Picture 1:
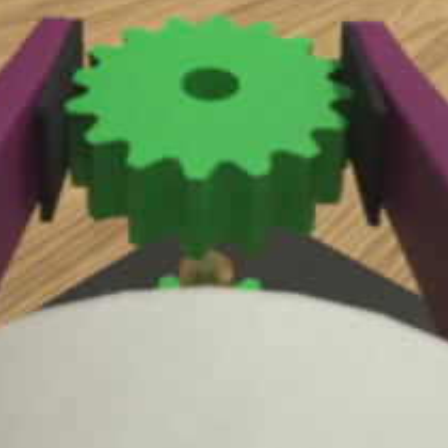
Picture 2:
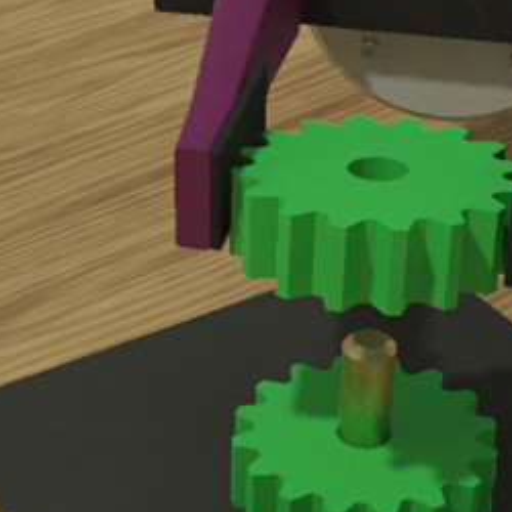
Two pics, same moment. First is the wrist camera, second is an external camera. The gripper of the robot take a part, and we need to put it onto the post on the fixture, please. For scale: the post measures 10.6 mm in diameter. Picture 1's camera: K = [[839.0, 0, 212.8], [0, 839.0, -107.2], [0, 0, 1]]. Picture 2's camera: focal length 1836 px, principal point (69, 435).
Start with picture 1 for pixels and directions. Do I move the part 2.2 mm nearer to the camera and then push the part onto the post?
Not yet. Swing the part's tail end 7° further from the camera, pivoting on its bottom. Then make that move, and slide it straight on.
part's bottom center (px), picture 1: (208, 155)
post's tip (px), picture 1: (206, 261)
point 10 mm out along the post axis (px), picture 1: (206, 216)
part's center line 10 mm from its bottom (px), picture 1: (209, 112)
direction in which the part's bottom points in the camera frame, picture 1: [-0.02, 0.94, 0.35]
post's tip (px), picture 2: (369, 338)
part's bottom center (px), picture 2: (372, 249)
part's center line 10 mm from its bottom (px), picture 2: (375, 200)
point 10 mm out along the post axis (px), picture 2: (372, 296)
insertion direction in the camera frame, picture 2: [0.05, 0.79, 0.61]
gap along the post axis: 22.0 mm
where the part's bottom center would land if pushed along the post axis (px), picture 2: (366, 344)
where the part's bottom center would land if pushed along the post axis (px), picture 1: (207, 254)
